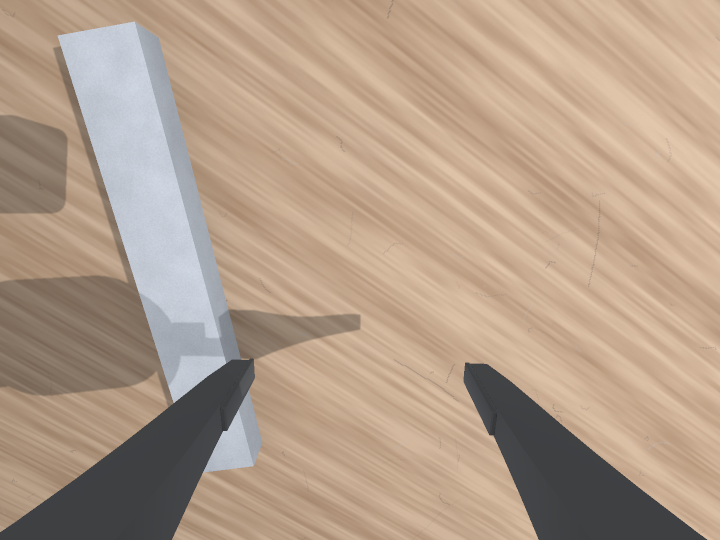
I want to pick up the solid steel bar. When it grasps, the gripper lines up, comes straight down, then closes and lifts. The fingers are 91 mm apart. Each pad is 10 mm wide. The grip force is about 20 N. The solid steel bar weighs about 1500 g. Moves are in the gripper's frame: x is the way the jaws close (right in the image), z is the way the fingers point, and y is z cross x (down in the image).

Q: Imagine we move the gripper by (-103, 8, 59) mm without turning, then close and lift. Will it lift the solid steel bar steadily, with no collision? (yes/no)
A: no

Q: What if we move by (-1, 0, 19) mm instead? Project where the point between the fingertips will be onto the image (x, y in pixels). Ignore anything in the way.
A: (357, 350)

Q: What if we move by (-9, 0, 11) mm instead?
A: (340, 357)
